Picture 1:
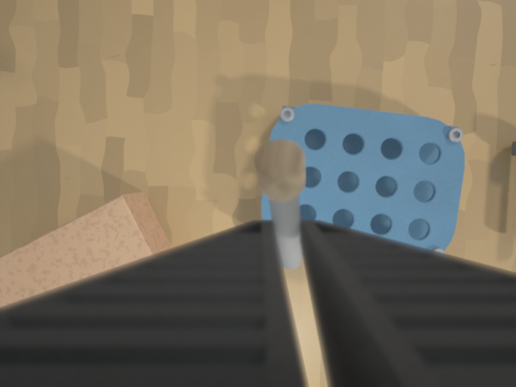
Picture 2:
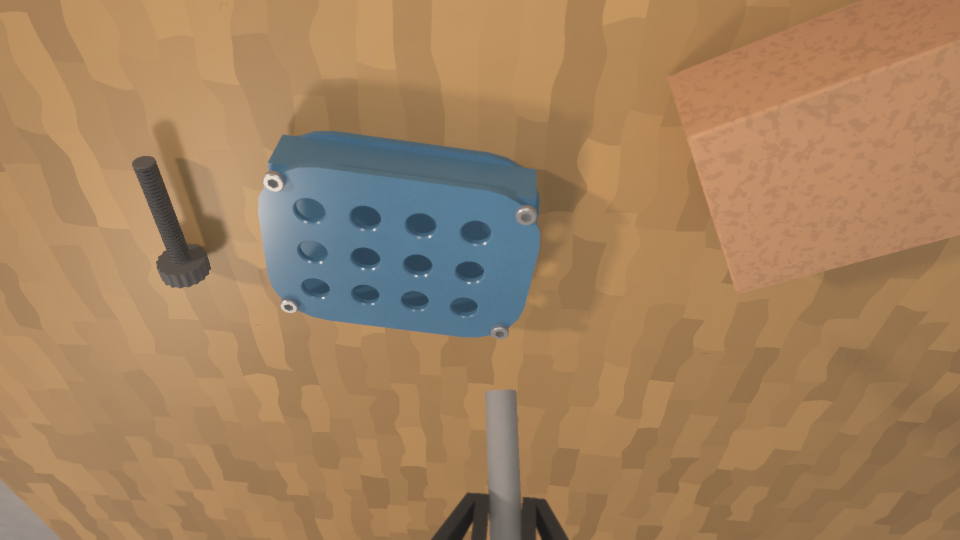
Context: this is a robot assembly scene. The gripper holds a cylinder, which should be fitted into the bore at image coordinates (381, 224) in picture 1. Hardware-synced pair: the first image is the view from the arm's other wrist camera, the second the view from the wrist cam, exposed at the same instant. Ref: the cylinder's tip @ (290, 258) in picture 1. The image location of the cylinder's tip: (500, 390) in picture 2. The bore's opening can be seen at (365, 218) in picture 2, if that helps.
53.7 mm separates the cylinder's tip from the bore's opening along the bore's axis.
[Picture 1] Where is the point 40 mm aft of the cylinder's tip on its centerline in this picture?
(281, 175)

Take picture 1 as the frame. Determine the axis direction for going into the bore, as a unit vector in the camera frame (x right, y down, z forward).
[0.03, -0.04, 1.00]

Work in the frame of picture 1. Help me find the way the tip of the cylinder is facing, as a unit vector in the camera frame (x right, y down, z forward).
[0.10, 0.50, 0.86]

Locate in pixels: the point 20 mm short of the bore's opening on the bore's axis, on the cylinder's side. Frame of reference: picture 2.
(349, 272)

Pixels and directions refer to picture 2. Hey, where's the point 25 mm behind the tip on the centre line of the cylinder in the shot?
(505, 529)

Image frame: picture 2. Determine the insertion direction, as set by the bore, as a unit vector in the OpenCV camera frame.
[0.06, -0.69, 0.72]

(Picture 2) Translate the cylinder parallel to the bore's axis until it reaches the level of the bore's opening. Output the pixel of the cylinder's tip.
(507, 215)

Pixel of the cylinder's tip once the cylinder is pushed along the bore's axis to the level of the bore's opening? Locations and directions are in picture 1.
(284, 231)

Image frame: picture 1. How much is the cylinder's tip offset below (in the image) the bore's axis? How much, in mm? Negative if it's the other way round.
2.8

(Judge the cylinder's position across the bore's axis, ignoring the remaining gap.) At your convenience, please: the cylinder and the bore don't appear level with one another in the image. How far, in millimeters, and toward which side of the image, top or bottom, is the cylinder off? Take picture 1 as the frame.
Toward the bottom, 2.8 mm

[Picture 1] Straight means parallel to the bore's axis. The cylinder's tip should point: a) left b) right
a

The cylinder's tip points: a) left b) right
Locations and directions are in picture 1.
b

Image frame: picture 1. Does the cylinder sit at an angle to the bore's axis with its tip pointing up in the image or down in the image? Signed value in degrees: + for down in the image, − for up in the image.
32

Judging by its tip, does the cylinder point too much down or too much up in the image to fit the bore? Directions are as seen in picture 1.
down

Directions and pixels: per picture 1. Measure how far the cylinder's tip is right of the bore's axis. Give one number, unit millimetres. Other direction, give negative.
-36.8
